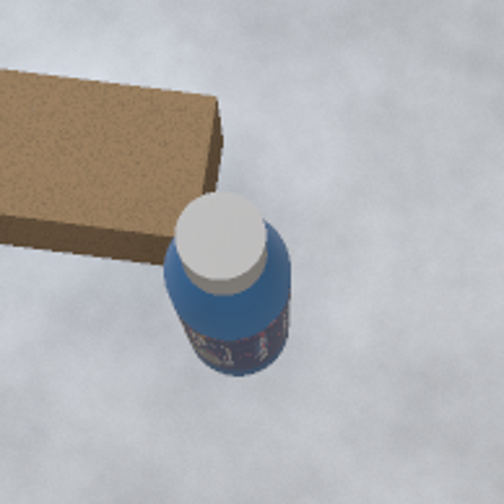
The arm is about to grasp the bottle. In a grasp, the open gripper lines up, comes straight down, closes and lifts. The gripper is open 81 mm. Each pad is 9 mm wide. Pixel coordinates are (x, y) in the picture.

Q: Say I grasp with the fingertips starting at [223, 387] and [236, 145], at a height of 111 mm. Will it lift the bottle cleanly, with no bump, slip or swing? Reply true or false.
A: true
